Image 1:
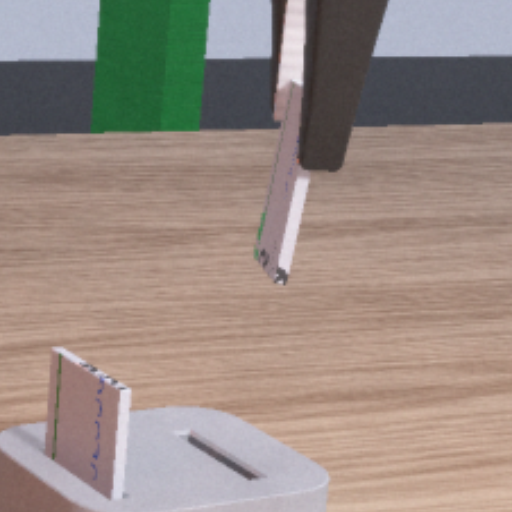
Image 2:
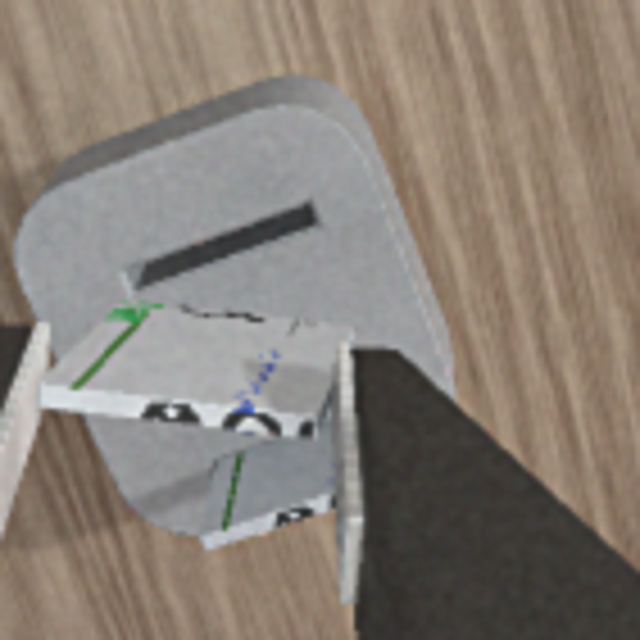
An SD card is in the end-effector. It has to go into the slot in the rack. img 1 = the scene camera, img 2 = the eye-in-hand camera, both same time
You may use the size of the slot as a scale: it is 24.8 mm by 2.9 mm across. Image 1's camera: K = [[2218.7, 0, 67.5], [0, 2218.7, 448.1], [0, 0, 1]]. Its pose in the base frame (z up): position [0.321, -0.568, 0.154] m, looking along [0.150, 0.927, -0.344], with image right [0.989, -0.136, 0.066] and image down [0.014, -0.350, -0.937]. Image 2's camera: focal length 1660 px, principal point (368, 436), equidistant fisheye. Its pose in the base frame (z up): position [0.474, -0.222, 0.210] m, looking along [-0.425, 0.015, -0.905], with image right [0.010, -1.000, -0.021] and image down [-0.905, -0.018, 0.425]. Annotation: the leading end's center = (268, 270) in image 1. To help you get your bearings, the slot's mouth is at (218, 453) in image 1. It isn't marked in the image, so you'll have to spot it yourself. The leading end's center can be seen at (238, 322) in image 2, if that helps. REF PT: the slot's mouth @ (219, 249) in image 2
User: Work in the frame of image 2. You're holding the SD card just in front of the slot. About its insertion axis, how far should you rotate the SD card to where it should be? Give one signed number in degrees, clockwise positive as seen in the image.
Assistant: -26°

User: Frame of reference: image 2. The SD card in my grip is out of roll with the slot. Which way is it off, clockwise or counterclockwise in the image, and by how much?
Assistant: Clockwise, by 26°.
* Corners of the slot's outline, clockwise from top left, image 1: (175, 432), (189, 430), (263, 476), (249, 478)
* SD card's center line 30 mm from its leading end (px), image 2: (179, 405)
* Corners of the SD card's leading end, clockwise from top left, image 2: (124, 299), (356, 326), (354, 346), (123, 319)
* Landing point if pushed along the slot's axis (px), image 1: (249, 465)

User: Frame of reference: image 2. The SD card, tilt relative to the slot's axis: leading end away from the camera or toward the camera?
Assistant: Away
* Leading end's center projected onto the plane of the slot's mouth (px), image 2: (265, 215)
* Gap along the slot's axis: 36 mm
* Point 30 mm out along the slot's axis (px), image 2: (190, 340)

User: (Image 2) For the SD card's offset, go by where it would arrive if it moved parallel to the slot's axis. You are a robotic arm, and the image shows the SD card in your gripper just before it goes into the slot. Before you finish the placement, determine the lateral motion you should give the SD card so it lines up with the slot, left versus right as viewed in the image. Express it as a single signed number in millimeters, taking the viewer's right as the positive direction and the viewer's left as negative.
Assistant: -4 mm

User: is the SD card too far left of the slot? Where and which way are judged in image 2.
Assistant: no
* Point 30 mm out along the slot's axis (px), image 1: (233, 294)

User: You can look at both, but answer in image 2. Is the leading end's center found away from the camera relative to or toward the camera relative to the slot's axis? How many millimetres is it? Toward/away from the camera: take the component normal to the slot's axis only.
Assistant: Toward, 6 mm

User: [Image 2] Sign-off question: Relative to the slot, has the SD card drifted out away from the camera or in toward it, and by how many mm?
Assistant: In toward the camera, 6 mm

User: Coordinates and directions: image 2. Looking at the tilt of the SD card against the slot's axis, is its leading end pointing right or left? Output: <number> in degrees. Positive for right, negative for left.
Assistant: 6

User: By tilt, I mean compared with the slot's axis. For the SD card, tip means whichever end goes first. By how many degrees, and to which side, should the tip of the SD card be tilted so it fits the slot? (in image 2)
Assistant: 6° to the left
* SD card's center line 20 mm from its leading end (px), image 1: (293, 157)

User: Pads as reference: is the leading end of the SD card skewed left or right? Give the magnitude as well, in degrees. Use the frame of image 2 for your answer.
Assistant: Right, 8°

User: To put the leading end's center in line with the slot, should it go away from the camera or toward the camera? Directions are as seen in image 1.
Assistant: Away

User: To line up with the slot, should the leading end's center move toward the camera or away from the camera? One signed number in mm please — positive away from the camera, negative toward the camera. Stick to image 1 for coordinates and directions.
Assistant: 5

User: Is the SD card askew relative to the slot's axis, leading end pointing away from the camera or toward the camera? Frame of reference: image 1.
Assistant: Toward

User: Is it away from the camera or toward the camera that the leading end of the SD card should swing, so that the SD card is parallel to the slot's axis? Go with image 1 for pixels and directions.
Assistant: Away

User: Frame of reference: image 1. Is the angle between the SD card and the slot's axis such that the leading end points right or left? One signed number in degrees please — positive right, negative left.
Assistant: -6

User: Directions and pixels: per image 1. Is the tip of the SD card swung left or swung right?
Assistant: It's swung left.
